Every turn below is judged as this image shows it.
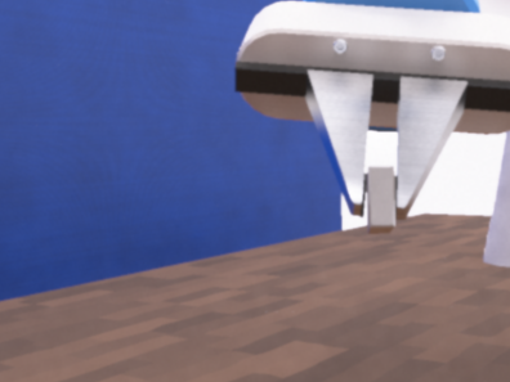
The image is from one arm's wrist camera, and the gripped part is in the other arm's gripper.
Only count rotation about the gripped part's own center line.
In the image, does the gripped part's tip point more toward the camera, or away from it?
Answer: Toward

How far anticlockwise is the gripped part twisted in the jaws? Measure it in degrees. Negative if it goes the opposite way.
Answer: 6

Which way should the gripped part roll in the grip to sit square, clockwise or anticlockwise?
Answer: Clockwise
